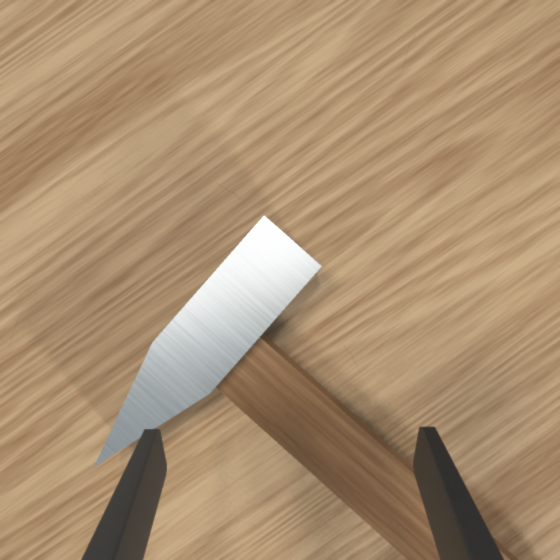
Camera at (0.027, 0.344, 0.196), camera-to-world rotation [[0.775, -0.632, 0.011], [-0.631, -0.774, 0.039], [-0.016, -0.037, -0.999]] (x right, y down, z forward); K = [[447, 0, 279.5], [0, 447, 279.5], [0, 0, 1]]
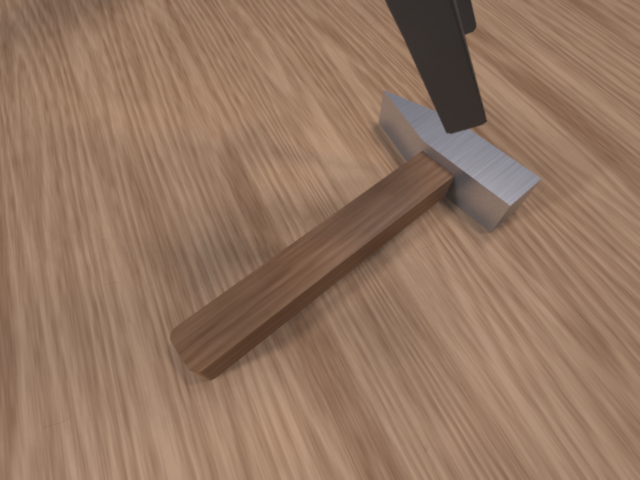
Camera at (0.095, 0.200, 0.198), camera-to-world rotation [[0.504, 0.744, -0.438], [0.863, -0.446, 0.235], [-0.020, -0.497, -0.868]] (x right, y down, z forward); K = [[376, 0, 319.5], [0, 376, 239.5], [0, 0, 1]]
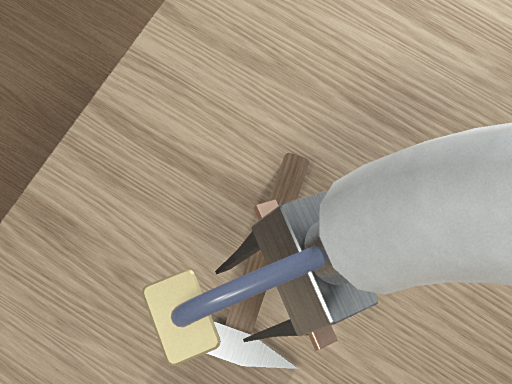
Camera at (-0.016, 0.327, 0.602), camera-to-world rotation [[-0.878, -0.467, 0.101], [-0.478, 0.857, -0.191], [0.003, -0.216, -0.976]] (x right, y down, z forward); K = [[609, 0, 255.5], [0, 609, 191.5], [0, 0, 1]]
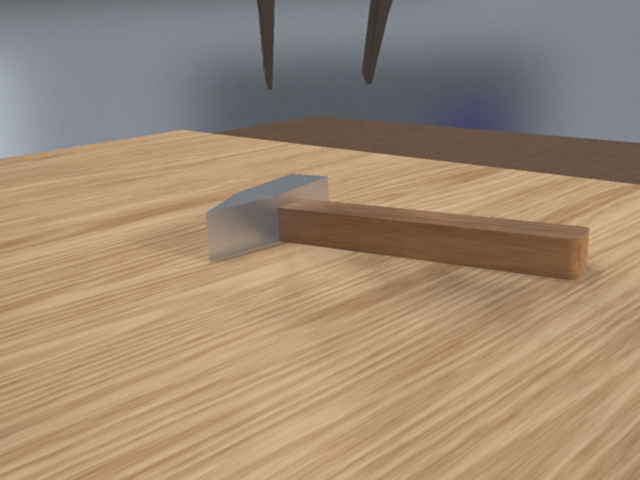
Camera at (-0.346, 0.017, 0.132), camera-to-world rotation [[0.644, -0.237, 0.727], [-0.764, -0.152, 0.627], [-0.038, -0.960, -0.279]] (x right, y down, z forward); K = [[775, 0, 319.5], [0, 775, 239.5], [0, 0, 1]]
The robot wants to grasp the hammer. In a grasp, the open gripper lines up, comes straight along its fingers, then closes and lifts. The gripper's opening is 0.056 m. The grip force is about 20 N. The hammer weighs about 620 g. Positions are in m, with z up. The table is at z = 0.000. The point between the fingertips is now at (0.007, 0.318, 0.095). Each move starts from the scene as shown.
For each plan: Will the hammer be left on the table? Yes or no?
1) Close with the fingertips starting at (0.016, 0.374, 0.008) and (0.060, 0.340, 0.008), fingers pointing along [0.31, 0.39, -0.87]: Yes
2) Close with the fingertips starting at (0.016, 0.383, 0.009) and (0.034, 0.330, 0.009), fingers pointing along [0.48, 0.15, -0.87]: No
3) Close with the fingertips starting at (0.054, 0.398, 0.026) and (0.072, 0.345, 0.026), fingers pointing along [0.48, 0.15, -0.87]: Yes
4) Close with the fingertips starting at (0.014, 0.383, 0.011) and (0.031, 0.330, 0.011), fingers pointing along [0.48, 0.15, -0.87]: No
